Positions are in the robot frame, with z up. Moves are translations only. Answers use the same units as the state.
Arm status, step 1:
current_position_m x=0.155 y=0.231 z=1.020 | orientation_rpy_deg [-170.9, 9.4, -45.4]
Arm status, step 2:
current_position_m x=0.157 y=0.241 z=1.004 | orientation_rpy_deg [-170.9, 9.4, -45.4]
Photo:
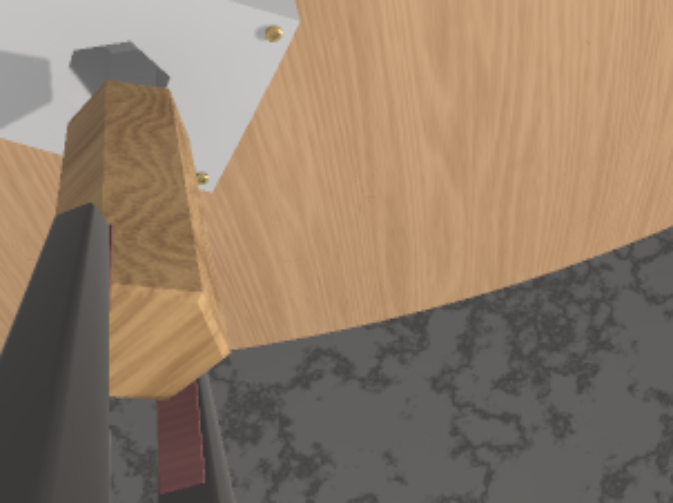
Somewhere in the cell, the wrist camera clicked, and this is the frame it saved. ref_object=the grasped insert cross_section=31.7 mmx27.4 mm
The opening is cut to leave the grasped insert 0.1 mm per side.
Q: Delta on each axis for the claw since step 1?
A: x=0.002 y=0.010 z=-0.016
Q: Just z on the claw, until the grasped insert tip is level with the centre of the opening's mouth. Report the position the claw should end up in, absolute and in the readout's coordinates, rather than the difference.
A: x=0.157 y=0.241 z=0.986
